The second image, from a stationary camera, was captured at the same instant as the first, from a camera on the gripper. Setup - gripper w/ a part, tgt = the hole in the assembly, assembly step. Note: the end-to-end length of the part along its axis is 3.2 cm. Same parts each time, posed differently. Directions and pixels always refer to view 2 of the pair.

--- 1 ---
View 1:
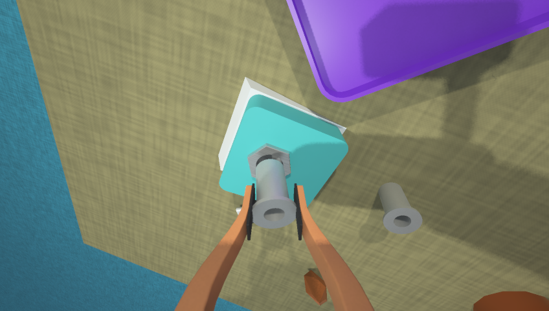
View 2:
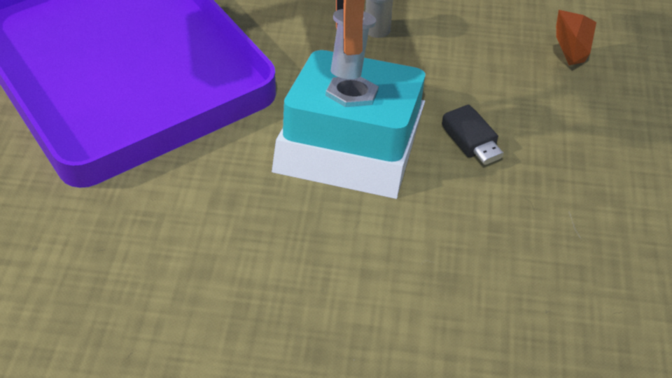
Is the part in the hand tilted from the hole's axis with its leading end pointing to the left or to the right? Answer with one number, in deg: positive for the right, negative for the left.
-3
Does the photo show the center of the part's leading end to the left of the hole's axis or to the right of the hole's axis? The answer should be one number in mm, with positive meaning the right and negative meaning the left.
-4.3
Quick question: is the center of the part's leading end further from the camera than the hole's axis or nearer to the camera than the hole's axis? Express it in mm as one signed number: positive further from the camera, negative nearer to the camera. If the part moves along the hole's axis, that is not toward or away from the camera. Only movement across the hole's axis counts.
-0.6
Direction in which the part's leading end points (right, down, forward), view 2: [-0.14, 0.85, 0.51]

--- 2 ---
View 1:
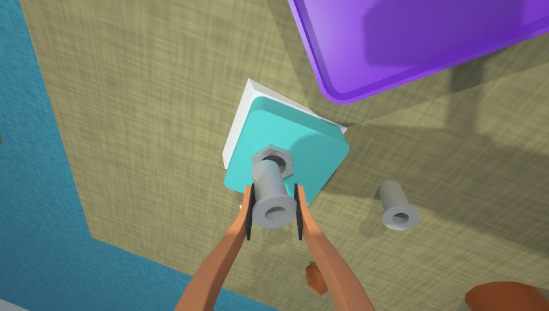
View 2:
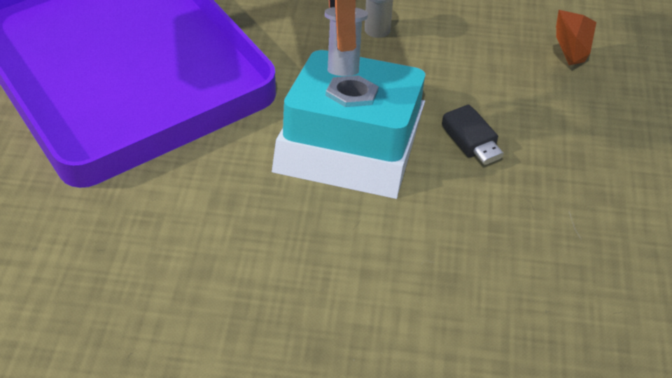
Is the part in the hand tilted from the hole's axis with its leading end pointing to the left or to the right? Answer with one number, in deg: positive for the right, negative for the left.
2
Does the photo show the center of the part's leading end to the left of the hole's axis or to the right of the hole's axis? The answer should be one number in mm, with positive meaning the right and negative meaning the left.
-5.8
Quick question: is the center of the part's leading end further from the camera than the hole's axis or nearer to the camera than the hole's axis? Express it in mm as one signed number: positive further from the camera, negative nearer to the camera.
-5.8
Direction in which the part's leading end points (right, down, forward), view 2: [-0.05, 0.90, 0.44]
